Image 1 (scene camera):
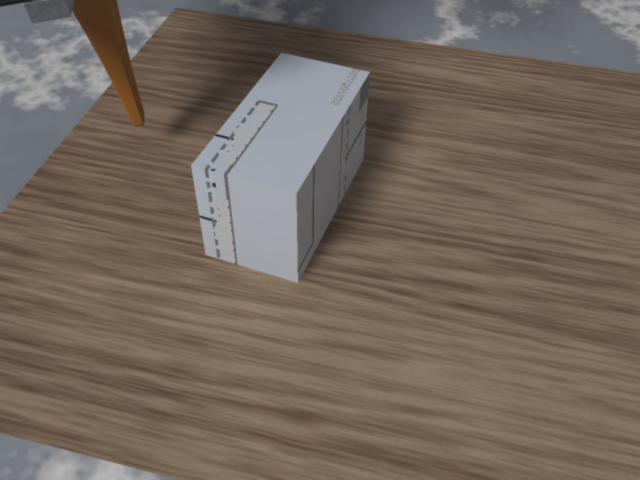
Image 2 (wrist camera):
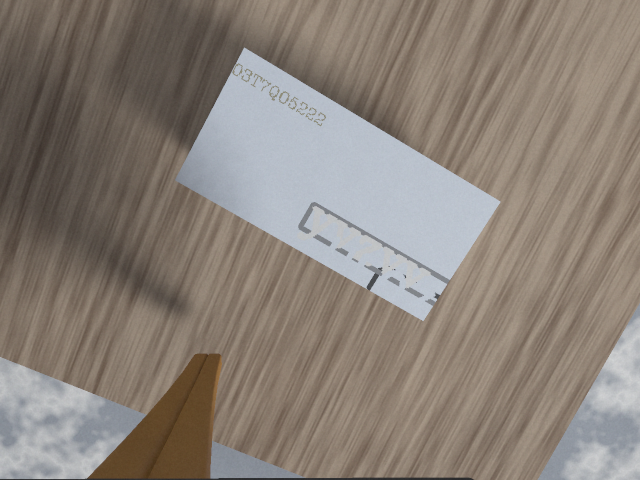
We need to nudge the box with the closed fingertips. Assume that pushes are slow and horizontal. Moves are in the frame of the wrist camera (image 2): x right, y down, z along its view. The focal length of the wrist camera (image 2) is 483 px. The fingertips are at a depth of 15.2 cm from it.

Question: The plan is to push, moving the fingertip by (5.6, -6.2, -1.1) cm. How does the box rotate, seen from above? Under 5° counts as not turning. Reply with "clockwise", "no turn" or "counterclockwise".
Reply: counterclockwise
